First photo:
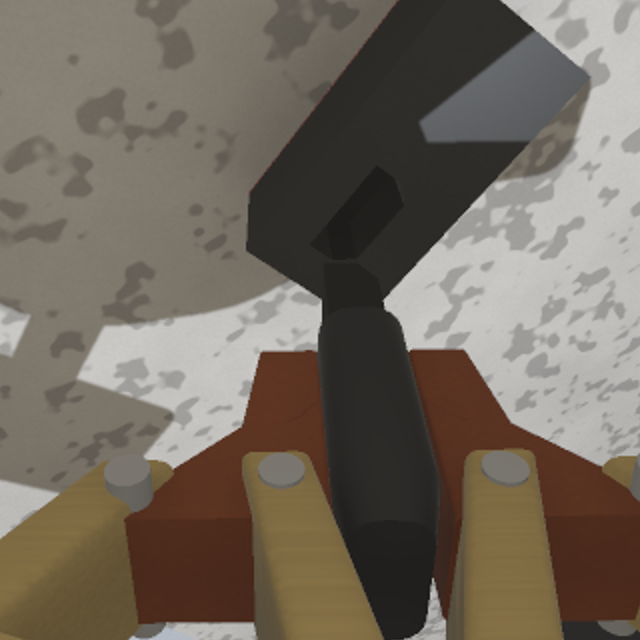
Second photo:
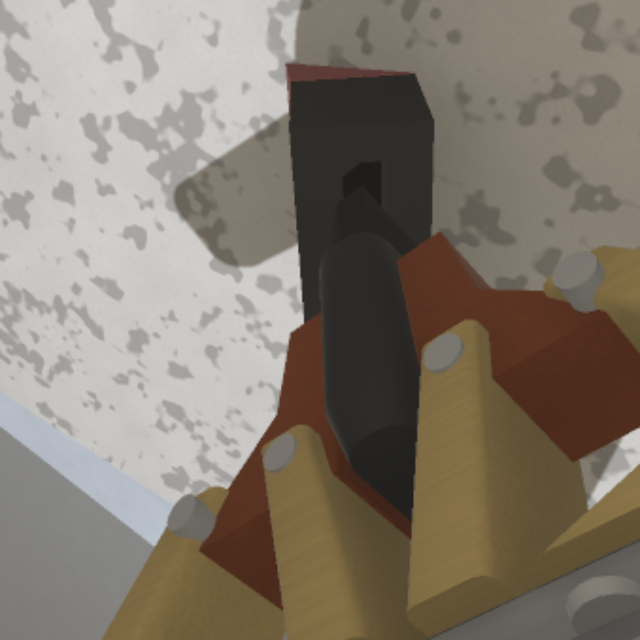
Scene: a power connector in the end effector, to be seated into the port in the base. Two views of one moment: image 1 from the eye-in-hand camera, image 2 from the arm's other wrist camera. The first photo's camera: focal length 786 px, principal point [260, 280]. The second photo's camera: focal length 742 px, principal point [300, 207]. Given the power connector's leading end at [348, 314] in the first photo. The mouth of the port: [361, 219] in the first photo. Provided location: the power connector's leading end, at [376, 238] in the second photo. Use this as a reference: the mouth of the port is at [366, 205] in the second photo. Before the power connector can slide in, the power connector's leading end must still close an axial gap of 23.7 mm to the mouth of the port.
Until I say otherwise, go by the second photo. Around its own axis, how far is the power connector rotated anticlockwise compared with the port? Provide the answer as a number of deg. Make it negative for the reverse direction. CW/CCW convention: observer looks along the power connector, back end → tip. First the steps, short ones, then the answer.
Across its tip, its midline runs from [356, 252] to [396, 223]
Matched to the port, that would run from [350, 239] to [402, 236]
So it's rolled about 37° anticlockwise
Answer: 37
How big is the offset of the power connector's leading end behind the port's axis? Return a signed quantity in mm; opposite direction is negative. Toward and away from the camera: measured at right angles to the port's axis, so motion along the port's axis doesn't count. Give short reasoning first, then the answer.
The second photo: tip at [376, 238], port at [366, 205]
The first photo: tip at [348, 314], port at [361, 219]
Let g be the gap along the axis, d the offset away from the second photo's camera, and s the offset to the right in the second photo
s ≈ 0.9 mm
In the second photo it looks 5.5 mm out along the axis: 0.48 g + 0.88 d - 0.01 s = 5.5
In the first photo it looks 13.9 mm out along the axis: 0.43 g - 0.64 d - 0.64 s = 13.9
Solving: g = 23.7 mm, d = -6.7 mm
Answer: -6.7
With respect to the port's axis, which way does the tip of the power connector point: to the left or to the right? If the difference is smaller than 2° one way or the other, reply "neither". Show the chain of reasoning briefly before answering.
Tip at [376, 238]
30 mm back along its center line: [397, 354]
If it were straight, that would be at [396, 357]
The difference has a component of 1.7 px to the right
At about 7.75 px/mm, that's 1.7 / 7.75 = 0.2 mm
Its back end leans asin(0.2 / 30) = 0° that way
Answer: neither
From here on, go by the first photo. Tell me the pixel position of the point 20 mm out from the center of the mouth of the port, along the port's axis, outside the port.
[374, 272]
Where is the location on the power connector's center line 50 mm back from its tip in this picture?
[386, 577]
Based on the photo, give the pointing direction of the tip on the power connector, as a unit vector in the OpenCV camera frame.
[0.02, -0.49, 0.87]
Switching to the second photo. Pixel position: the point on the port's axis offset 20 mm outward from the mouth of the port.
[374, 260]
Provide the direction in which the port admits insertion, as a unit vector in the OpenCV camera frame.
[0.00, -0.48, 0.88]
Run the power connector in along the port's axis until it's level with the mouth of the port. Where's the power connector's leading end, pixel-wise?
[365, 174]
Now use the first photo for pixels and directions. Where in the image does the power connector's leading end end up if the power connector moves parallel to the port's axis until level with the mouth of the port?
[337, 246]
